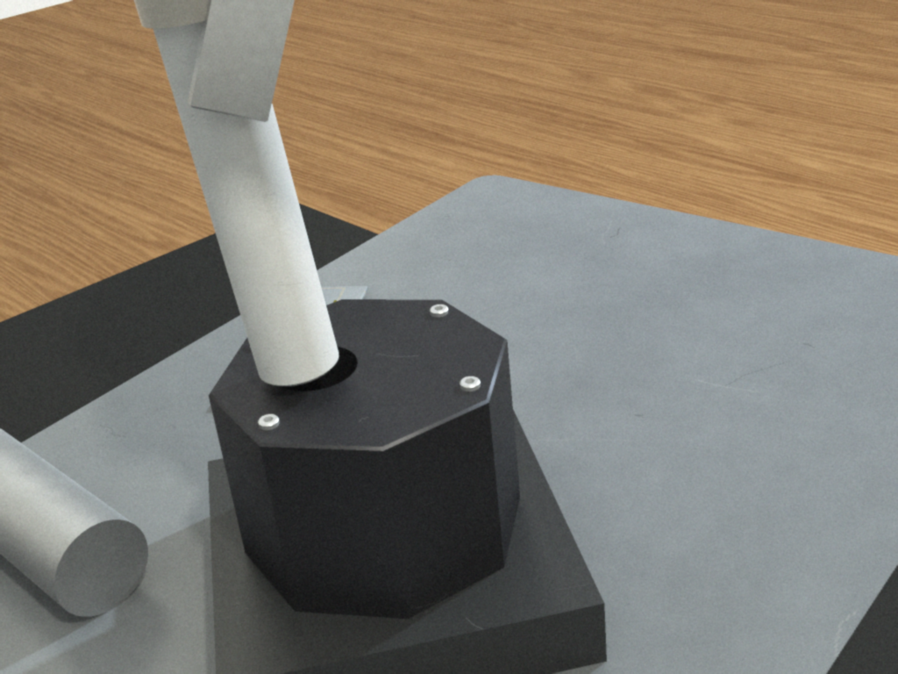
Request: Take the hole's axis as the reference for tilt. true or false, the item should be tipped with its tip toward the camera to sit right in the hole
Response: false
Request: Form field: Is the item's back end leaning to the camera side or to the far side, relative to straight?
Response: The back end leans 2.2° to the far side.
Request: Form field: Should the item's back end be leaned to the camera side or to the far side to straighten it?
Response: The back end should be leaned 2.2° to the camera side.
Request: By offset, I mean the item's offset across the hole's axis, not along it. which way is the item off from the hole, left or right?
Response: left
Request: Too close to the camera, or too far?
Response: Too close.
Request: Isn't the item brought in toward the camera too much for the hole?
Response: Yes
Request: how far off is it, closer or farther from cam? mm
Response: closer, 5 mm
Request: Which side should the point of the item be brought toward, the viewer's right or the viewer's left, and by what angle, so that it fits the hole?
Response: The viewer's left, 4.8°
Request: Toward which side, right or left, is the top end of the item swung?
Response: left
